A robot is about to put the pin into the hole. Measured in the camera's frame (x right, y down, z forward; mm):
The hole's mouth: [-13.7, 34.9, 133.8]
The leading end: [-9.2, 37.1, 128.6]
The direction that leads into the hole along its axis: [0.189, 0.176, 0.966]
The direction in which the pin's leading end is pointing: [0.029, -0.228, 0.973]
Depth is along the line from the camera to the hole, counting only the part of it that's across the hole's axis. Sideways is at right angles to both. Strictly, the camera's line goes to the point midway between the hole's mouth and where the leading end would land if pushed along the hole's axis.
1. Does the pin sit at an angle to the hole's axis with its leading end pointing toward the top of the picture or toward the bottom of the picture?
up
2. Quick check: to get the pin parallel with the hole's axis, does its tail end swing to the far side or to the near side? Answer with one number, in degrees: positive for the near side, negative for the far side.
-1
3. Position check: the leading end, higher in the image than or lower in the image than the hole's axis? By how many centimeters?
lower, 0.46 cm
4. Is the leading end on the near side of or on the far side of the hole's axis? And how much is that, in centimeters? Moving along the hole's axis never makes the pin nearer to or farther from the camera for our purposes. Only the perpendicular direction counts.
near side, 0.41 cm
